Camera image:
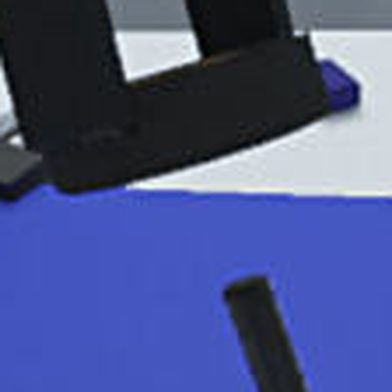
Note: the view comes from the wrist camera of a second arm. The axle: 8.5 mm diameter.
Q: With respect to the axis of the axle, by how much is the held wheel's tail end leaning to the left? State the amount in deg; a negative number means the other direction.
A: -1

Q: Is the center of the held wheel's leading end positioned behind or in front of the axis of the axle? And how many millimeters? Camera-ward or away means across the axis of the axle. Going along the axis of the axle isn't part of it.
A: Unclear from this view: somewhere between 6 mm in front and 5 mm behind. I'd look again from closer, or from another side.

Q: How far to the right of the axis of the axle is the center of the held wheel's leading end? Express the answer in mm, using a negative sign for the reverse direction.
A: 0

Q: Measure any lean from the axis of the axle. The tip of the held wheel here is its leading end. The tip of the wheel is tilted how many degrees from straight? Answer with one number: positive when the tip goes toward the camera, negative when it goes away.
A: +2°

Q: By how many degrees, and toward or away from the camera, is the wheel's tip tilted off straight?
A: 2 degrees, toward the camera.
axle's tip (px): [243, 281]
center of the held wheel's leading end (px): [197, 152]
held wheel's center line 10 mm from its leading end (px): [175, 89]
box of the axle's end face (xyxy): [223, 273, 263, 289]
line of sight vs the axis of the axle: 78°
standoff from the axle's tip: 22 mm
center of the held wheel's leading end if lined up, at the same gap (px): [196, 152]
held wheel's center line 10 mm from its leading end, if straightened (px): [174, 90]
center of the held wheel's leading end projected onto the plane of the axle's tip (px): [244, 281]
